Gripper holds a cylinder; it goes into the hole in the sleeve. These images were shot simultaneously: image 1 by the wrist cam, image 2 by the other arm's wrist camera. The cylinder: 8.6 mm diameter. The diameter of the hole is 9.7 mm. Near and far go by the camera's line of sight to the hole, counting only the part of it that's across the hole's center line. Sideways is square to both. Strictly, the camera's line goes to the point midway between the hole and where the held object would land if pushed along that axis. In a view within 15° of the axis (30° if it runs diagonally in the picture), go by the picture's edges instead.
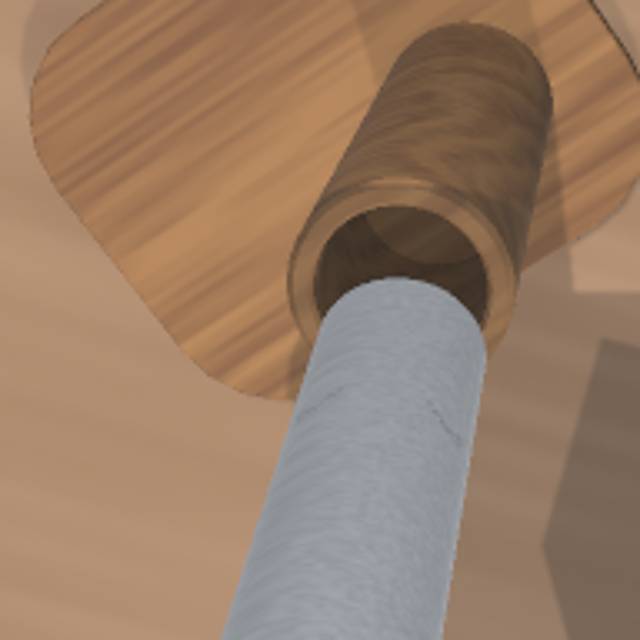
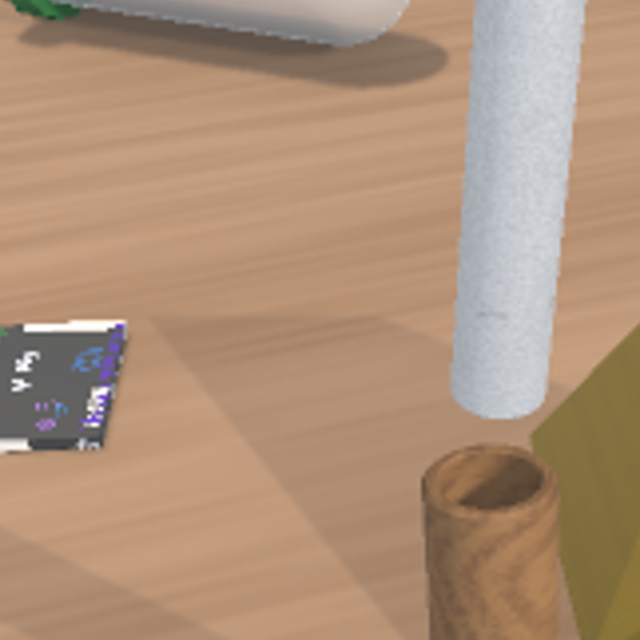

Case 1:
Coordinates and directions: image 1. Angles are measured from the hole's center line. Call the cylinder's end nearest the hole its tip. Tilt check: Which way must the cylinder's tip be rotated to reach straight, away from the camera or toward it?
The tip must be rotated 8° away from the camera.

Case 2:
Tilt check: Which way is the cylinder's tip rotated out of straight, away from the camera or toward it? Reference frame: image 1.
The tip is rotated 8° toward the camera.

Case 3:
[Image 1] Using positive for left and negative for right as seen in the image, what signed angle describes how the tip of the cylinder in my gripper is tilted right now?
3°

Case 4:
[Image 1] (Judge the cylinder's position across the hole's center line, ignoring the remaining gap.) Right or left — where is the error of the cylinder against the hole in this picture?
Right

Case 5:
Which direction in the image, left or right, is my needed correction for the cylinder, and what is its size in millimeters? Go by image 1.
Left, 1 mm
